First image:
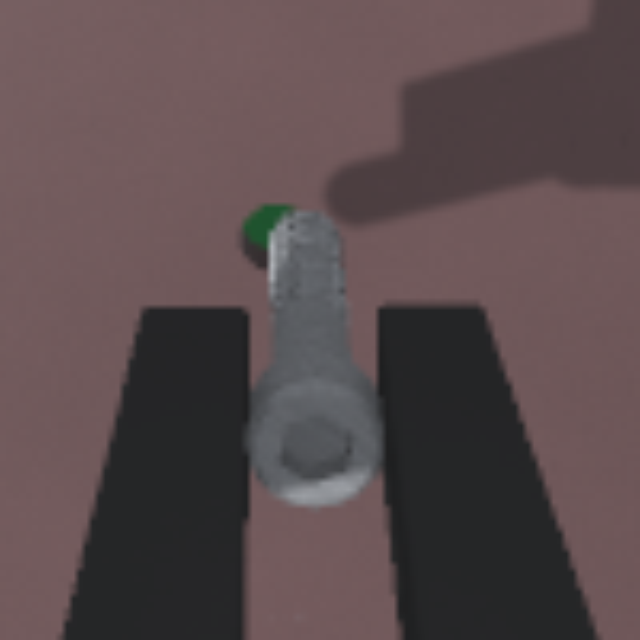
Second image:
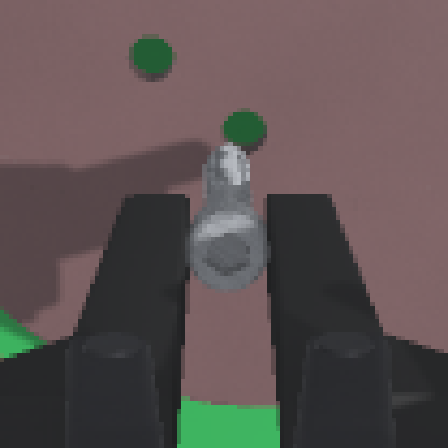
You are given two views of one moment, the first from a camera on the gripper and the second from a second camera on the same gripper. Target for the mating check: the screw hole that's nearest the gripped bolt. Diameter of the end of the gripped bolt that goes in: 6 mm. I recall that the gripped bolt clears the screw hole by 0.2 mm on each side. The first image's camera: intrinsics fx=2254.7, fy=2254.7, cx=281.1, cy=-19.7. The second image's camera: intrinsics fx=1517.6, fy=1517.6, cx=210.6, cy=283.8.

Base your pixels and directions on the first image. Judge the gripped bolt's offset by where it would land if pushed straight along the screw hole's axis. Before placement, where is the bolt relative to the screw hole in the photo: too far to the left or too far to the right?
It's too far to the right.
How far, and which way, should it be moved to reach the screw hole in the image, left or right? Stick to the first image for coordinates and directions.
2 mm left
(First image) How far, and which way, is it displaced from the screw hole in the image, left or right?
2 mm right
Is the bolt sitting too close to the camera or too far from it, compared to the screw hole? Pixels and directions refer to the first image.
Too close
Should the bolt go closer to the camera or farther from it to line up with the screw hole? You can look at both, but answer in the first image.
Farther
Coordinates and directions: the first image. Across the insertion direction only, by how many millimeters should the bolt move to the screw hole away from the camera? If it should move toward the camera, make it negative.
+3 mm
